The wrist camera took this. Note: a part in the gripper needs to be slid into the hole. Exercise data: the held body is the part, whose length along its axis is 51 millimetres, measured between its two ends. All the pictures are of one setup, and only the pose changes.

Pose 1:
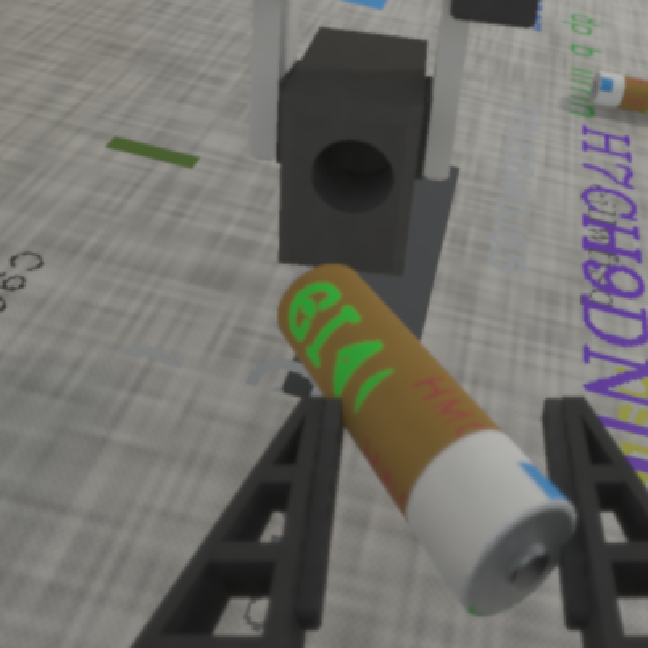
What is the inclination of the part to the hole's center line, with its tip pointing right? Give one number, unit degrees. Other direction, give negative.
-30.7
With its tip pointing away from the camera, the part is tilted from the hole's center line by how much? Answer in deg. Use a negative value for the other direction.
10.9
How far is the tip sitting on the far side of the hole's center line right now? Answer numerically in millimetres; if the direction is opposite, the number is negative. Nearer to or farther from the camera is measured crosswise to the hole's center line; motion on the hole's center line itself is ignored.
8.5
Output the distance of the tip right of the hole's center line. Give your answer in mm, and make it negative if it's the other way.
0.0
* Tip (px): [320, 304]

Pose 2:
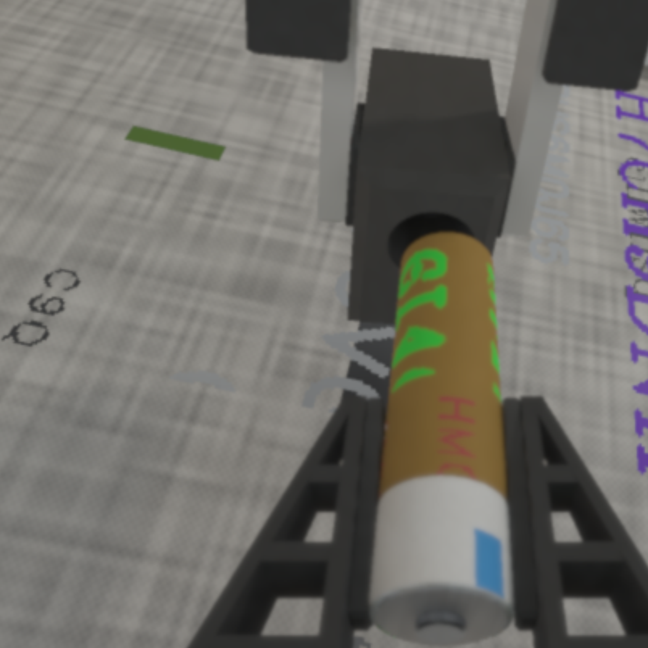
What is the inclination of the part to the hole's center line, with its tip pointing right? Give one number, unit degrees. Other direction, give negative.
2.4
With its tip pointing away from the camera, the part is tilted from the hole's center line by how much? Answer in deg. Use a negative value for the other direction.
0.0
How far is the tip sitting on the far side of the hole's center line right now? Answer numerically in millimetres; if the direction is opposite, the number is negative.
-4.2
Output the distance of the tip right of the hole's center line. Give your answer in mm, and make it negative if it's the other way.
2.5
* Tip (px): [447, 265]

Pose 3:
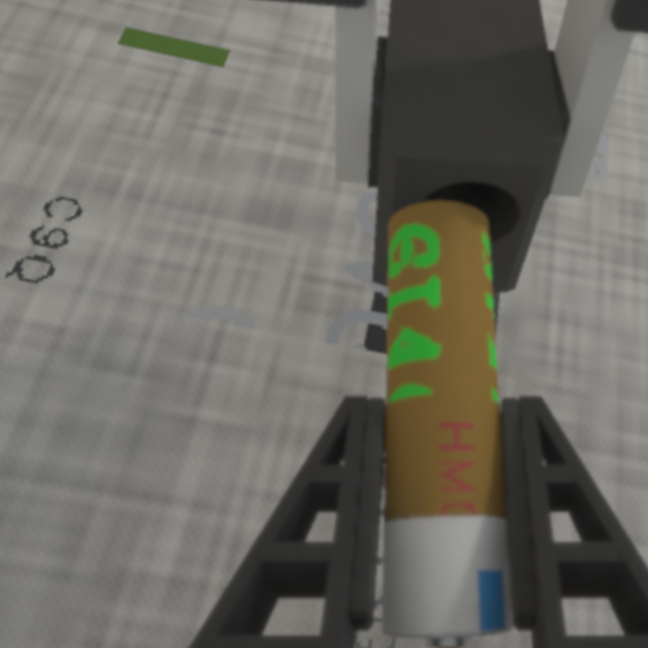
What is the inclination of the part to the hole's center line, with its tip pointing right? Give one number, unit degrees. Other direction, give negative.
-0.6
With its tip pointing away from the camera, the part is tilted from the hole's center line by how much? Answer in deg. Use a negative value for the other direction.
-11.0
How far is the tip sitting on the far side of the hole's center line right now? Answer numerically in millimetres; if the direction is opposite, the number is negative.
-0.2
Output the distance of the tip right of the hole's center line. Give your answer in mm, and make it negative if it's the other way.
-4.4
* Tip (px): [438, 223]

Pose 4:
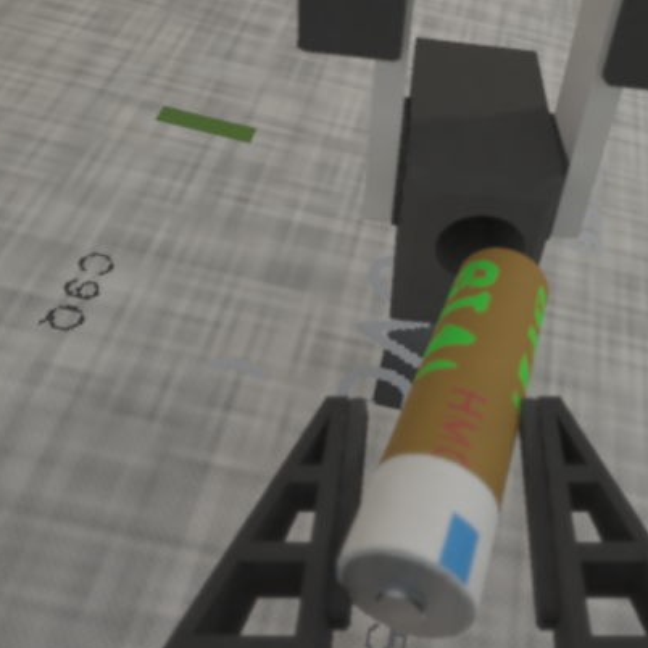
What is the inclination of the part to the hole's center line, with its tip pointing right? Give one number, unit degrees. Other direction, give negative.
14.4
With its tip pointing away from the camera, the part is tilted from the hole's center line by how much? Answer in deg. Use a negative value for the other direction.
10.8
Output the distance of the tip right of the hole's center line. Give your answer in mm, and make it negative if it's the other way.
3.3
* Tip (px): [503, 284]

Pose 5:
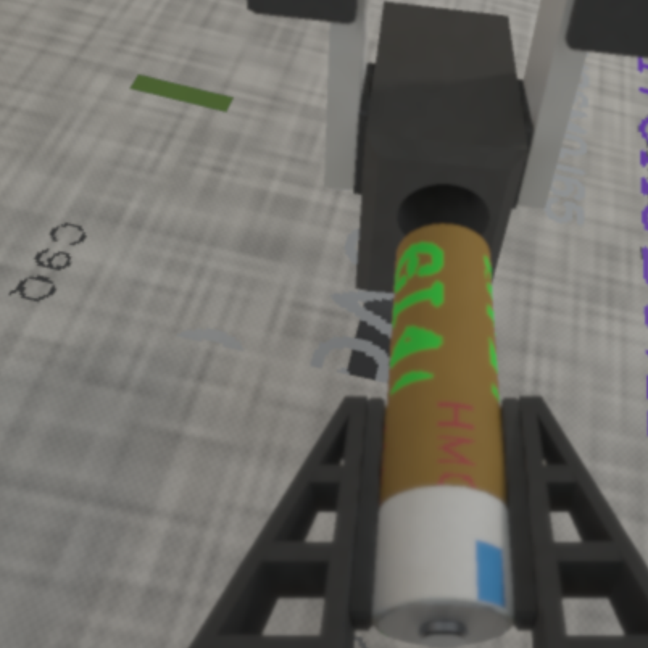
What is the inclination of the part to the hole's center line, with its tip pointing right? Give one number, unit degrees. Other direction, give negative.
0.0
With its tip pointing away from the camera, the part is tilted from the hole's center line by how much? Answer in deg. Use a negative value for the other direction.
0.0
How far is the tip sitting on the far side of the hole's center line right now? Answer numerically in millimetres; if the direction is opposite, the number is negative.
0.0
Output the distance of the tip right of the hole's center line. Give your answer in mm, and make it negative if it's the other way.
0.0
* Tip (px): [443, 255]

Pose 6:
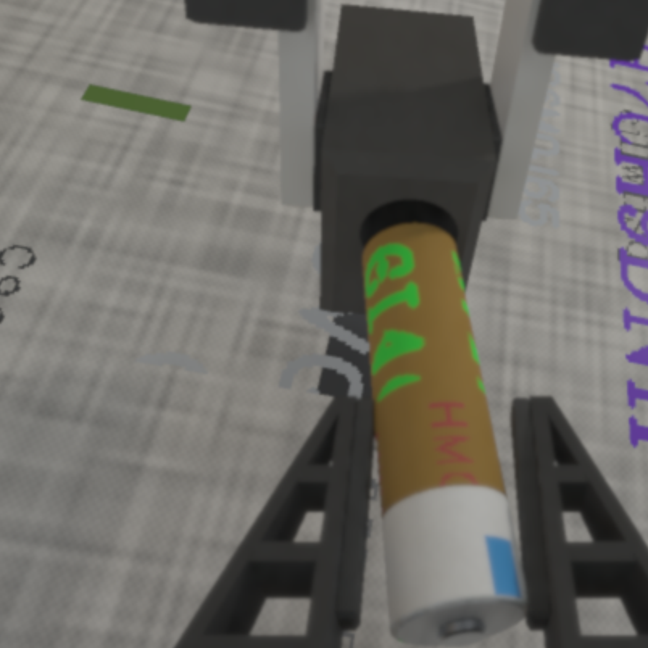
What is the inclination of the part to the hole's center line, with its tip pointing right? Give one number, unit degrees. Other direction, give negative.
-5.4
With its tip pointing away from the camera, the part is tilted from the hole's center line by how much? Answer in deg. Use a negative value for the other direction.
-0.6
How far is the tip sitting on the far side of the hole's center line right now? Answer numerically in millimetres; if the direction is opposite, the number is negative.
2.3
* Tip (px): [409, 254]

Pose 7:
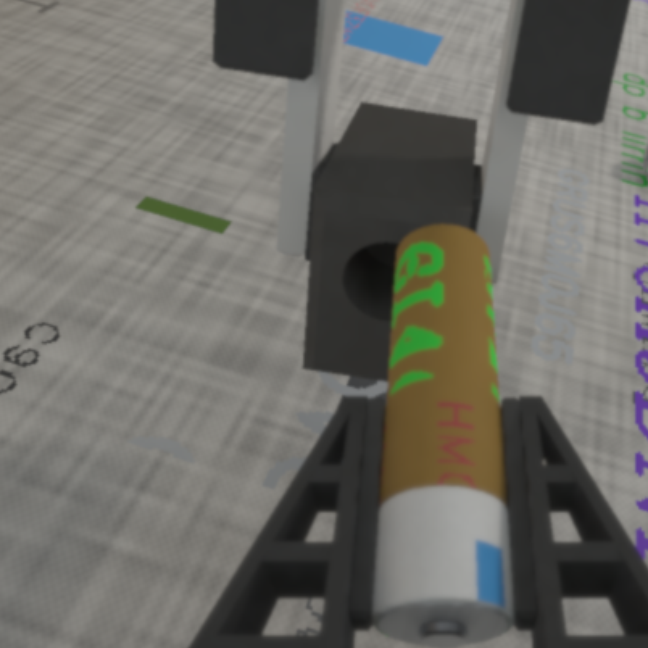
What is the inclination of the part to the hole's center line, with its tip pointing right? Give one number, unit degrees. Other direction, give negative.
-6.5
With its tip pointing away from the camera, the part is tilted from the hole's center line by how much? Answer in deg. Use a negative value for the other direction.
-16.0
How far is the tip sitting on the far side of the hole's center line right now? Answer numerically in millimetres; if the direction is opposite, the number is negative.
-8.1
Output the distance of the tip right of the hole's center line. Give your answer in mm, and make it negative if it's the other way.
7.6
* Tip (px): [443, 255]

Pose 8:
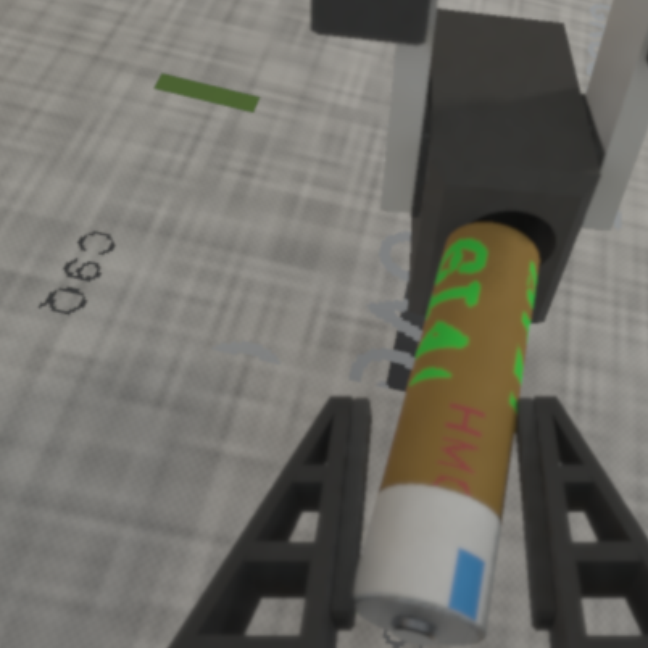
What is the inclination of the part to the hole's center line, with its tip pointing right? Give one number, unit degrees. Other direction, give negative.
11.7
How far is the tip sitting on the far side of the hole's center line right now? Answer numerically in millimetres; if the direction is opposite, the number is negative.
-0.4
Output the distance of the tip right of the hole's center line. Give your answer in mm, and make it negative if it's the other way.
-2.4
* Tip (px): [492, 253]
